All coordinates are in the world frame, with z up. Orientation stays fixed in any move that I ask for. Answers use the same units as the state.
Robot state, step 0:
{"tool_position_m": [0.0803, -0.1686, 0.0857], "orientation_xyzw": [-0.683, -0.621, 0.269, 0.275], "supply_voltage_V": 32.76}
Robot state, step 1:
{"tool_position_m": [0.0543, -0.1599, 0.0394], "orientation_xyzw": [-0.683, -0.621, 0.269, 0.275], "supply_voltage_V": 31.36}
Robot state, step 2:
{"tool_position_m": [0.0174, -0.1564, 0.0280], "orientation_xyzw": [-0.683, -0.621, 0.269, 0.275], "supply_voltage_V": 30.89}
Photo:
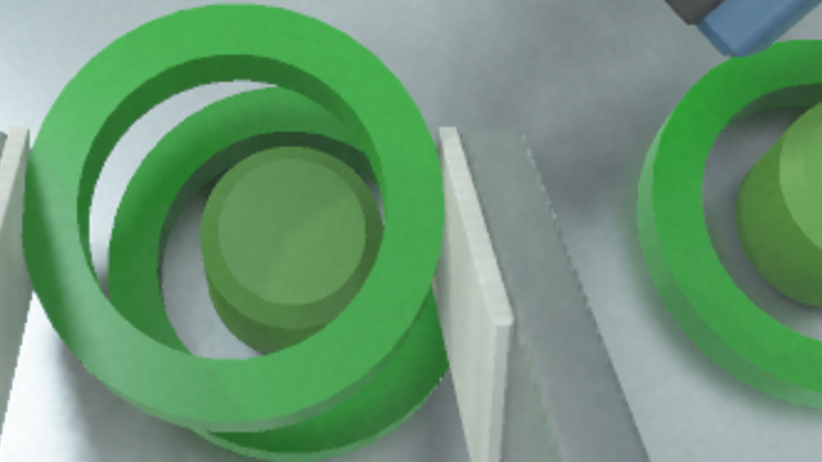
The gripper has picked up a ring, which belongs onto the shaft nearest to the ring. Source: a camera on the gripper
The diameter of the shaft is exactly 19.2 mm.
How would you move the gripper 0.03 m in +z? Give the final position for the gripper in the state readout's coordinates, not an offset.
[0.0174, -0.1564, 0.0580]
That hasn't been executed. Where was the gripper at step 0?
[0.0803, -0.1686, 0.0857]
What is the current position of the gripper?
[0.0174, -0.1564, 0.0280]
